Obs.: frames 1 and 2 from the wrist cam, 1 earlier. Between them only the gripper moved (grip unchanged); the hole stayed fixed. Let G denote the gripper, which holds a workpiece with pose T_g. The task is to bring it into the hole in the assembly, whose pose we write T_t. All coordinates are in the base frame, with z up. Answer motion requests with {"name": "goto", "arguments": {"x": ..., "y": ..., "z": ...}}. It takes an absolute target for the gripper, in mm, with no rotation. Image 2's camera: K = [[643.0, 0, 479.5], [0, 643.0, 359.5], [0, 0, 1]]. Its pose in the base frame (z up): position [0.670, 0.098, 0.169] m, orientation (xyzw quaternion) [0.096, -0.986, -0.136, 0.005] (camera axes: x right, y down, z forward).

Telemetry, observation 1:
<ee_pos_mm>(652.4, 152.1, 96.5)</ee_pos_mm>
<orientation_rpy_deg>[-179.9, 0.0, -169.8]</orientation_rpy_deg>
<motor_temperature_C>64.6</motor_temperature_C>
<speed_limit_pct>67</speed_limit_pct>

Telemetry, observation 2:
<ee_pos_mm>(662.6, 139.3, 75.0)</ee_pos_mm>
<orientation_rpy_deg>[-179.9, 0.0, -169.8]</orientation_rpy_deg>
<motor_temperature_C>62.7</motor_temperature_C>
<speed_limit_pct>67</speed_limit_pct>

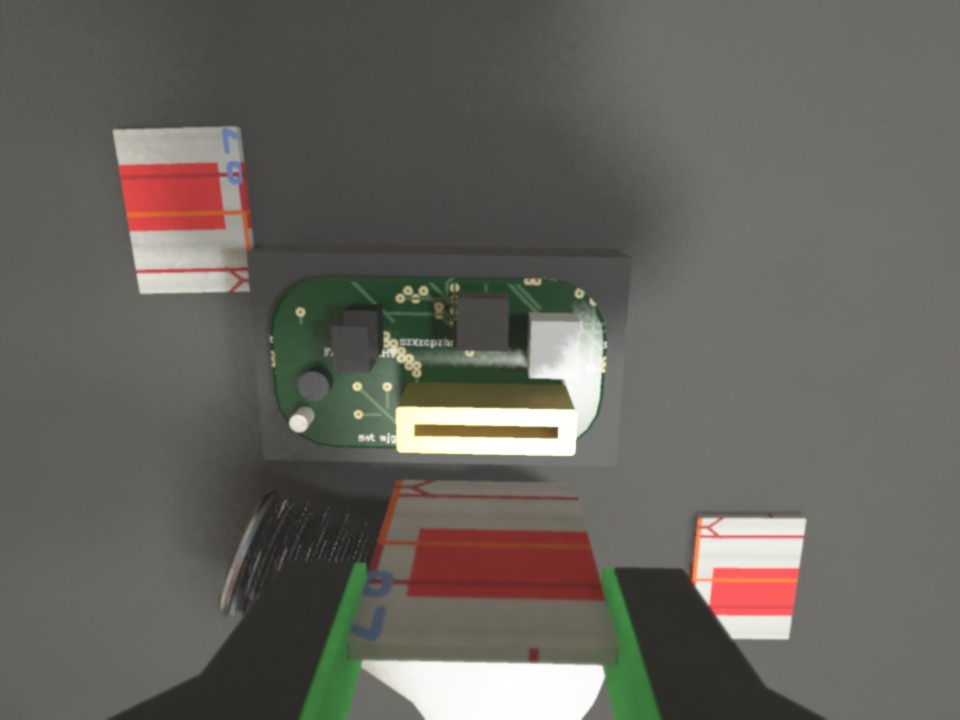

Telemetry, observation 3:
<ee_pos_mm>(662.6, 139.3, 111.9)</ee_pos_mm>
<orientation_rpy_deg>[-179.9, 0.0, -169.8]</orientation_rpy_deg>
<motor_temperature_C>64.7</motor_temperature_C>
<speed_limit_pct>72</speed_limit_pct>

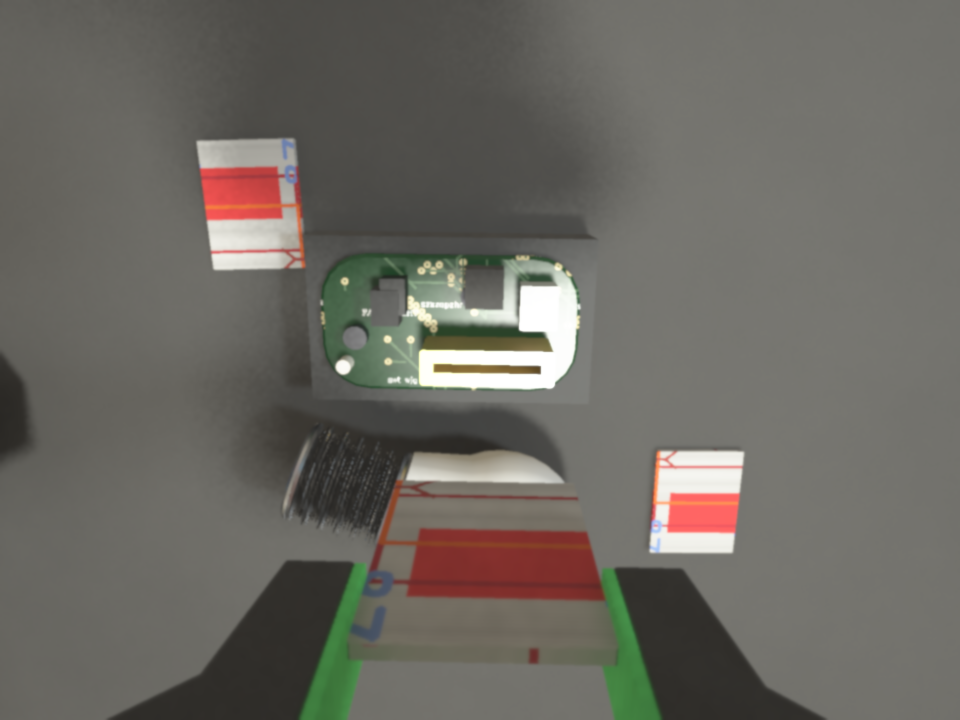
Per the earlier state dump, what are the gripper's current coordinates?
(662.6, 139.3, 111.9)
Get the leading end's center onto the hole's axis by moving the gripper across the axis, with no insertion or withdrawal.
{"name": "goto", "arguments": {"x": 662.6, "y": 139.3, "z": 111.9}}
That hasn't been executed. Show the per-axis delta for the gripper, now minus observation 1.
(10.2, -12.8, 15.4)
